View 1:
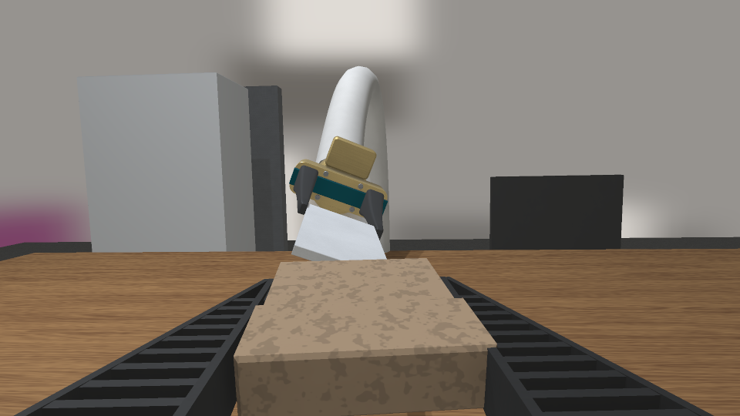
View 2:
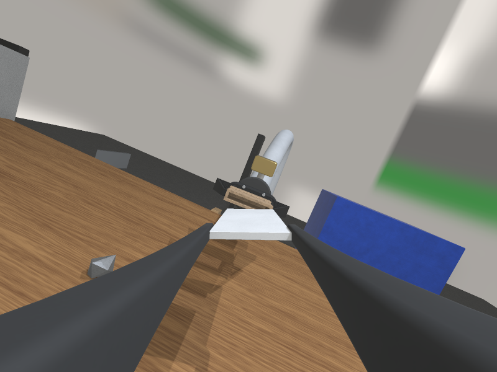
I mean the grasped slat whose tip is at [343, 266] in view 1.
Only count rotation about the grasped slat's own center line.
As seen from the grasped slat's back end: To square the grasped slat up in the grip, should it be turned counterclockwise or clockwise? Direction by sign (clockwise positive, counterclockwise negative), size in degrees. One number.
0
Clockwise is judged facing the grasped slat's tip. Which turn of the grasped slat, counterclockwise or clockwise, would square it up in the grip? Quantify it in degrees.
0 degrees
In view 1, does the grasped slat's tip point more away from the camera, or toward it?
Toward
